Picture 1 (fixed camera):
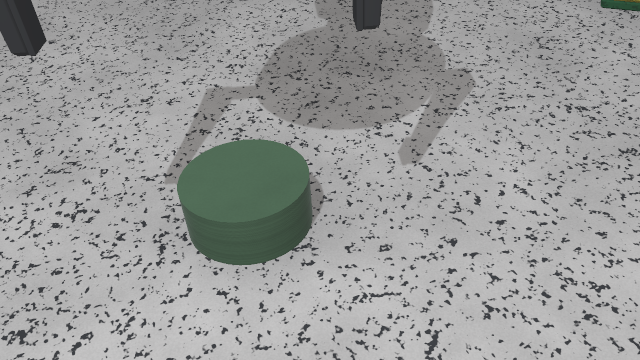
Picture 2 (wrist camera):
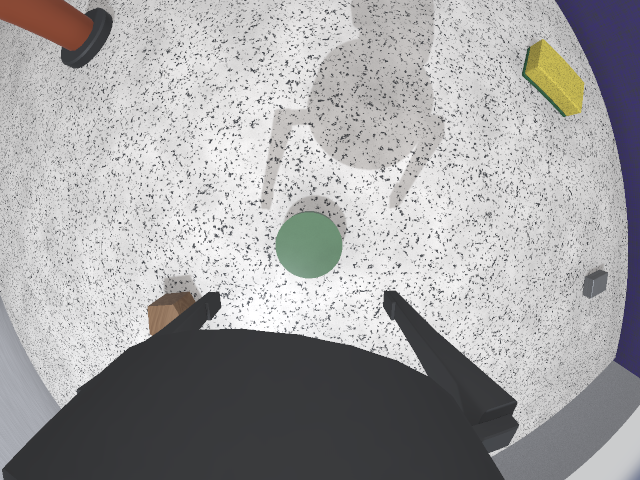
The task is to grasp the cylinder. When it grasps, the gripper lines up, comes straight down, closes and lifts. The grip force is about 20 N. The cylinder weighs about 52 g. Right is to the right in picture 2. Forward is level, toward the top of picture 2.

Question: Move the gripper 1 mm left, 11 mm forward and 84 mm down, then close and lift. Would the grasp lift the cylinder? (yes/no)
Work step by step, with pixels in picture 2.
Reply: Open fingertips: [249, 253] and [360, 252]
Their height above the table: 12 mm
Way in: clear.
The fingers overlap it by 12 mm from their tips.
Width at the pads: 53 mm
Once gripped, the pads press on it about 5° from head-on.
Weight: about 52 g
Center of mass: [309, 243], 8 mm horizontally from the middle of where it's gripped
The pads can hold that.
Answer: yes
